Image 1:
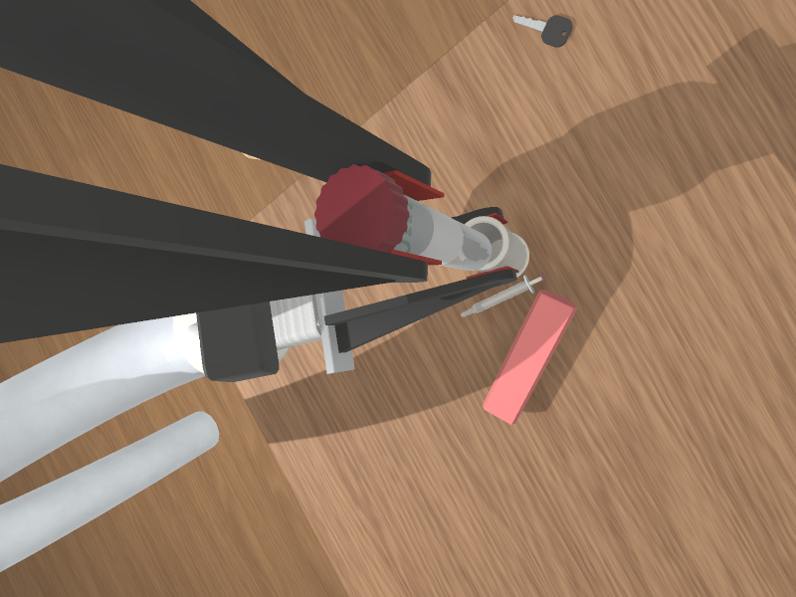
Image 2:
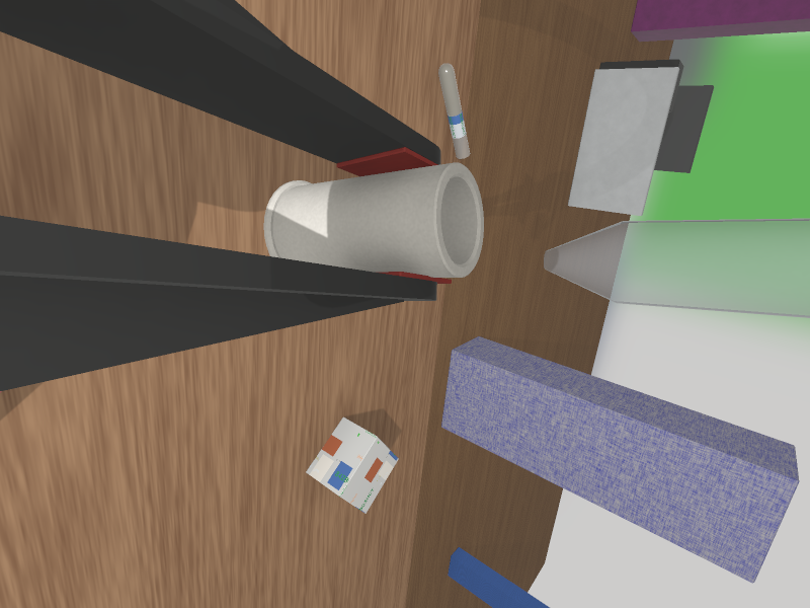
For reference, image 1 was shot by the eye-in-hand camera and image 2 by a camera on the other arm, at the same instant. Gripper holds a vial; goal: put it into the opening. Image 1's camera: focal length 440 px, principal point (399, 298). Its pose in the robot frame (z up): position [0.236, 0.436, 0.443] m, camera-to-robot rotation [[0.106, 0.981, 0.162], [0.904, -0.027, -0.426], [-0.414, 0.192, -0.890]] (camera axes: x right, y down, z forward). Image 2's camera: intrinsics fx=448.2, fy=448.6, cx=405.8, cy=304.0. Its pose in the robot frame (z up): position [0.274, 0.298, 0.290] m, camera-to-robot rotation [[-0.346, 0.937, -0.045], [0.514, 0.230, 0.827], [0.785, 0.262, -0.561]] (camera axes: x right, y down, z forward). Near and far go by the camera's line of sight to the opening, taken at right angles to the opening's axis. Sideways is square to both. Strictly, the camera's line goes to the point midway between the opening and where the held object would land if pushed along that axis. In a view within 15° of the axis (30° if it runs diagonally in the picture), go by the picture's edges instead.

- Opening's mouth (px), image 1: (481, 242)
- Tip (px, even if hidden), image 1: (481, 254)
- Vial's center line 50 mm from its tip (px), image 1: (441, 240)
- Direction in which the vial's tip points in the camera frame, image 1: [0.42, -0.01, 0.91]
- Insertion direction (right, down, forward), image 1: [0.43, 0.04, 0.90]
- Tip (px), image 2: (546, 260)
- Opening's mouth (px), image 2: (462, 221)
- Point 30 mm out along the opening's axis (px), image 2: (606, 210)
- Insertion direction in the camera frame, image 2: [-0.84, -0.03, 0.53]
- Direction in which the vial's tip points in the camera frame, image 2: [-0.84, -0.09, 0.54]
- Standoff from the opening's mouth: 18.2 mm
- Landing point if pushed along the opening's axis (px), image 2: (466, 261)
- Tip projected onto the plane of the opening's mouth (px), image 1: (491, 259)
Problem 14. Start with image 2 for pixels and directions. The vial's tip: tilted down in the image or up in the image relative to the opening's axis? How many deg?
Up, 3°
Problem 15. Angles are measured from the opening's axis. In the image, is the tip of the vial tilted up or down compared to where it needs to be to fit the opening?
up
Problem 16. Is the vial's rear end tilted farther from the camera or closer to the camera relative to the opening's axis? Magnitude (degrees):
Closer, 1°
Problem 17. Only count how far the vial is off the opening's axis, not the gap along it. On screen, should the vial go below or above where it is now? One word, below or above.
above
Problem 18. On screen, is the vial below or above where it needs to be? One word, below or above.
below
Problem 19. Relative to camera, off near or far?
Far
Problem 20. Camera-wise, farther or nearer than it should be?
Farther
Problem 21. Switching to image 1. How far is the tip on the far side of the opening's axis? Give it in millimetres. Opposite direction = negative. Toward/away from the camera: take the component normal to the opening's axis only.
-8.3
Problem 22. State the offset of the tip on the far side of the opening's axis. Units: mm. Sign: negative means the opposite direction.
-8.3
